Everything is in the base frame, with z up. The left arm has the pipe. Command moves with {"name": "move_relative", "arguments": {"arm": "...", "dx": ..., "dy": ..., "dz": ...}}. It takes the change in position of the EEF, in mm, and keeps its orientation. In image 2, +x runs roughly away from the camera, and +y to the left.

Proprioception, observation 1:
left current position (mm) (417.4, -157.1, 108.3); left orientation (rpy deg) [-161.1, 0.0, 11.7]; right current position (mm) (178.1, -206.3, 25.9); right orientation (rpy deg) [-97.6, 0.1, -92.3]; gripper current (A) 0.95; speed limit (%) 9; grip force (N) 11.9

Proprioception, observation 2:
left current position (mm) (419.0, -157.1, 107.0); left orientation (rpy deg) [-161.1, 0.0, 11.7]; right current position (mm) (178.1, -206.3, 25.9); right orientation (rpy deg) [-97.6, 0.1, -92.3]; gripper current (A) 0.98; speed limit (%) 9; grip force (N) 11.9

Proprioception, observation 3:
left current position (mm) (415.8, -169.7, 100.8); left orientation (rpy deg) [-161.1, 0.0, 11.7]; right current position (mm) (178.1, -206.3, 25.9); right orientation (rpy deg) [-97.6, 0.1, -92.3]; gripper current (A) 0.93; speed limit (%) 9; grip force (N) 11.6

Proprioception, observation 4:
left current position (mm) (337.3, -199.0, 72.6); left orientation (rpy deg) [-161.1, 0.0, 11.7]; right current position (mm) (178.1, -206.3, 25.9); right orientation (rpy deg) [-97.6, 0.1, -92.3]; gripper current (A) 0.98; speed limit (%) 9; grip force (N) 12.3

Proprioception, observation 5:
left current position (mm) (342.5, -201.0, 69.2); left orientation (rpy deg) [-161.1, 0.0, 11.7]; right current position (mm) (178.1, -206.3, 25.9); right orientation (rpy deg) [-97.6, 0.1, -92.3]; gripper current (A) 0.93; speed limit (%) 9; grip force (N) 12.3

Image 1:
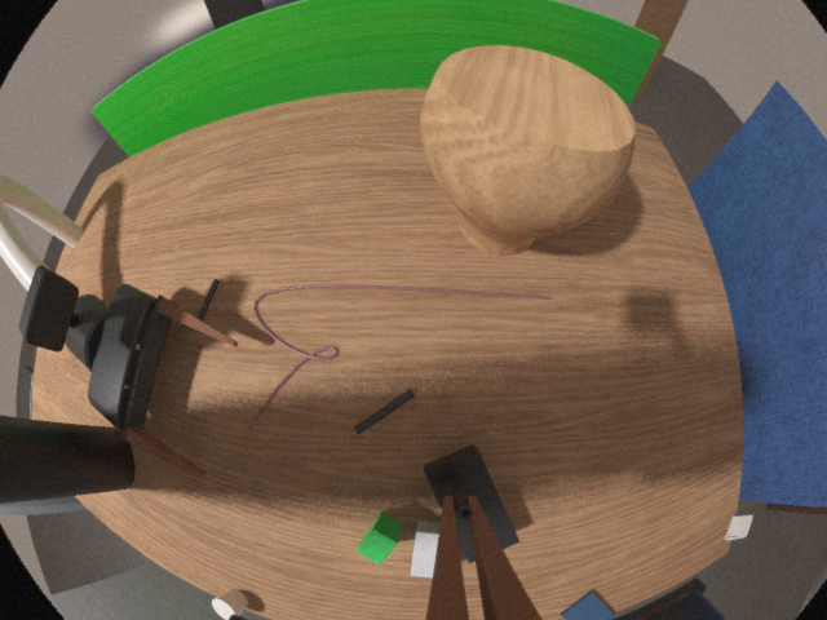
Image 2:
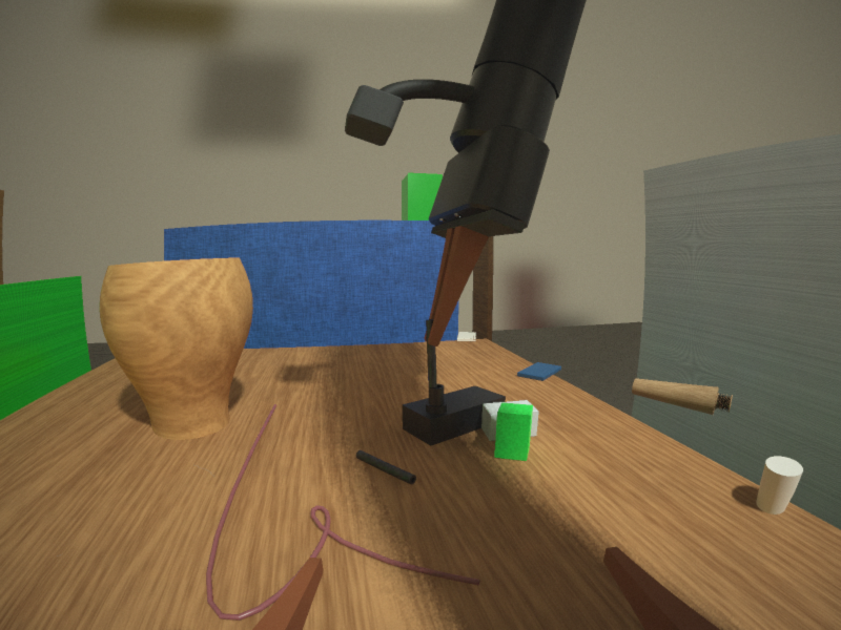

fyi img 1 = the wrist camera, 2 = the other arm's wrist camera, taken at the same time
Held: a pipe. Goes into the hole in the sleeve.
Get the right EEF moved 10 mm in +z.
{"name": "move_relative", "arguments": {"arm": "right", "dx": 0.0, "dy": 0.0, "dz": 10.0}}

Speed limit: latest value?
9%

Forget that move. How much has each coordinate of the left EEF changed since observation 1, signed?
(-74.9, -43.9, -39.1)
